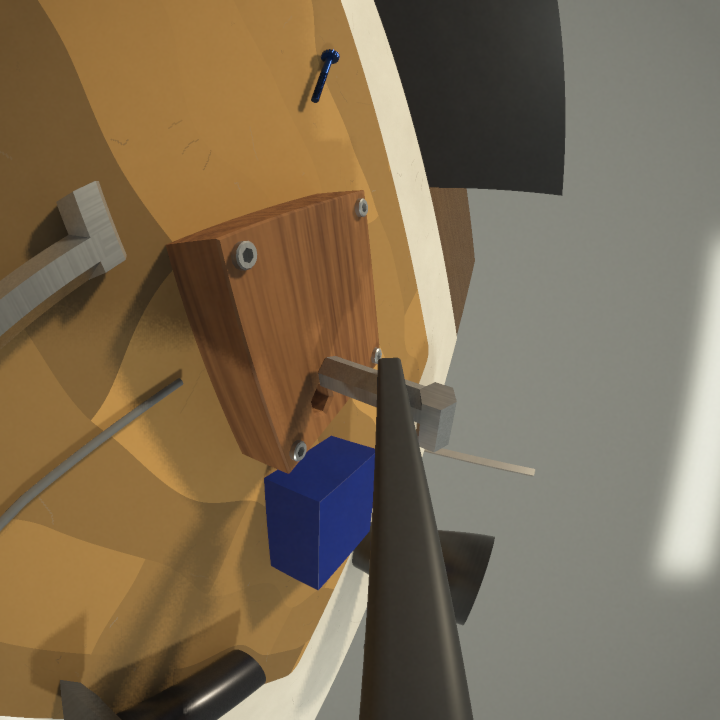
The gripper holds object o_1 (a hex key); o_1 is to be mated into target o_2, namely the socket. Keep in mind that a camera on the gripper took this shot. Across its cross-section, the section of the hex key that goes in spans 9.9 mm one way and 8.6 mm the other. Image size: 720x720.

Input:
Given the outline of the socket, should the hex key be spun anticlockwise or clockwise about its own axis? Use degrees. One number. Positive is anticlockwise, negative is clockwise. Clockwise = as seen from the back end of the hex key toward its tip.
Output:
-4

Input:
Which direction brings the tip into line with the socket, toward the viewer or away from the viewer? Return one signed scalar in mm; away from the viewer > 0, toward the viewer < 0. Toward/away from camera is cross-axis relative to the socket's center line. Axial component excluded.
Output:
7

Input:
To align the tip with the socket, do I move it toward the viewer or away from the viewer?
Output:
away

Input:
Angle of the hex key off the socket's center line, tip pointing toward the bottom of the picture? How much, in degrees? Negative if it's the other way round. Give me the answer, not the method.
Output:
-7

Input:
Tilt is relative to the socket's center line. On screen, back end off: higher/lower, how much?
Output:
Lower, 7°
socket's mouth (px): [322, 398]
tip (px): [326, 370]
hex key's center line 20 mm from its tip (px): [387, 392]
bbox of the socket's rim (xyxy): [313, 383, 331, 414]
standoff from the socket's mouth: 3 mm
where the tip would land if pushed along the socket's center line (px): [317, 368]
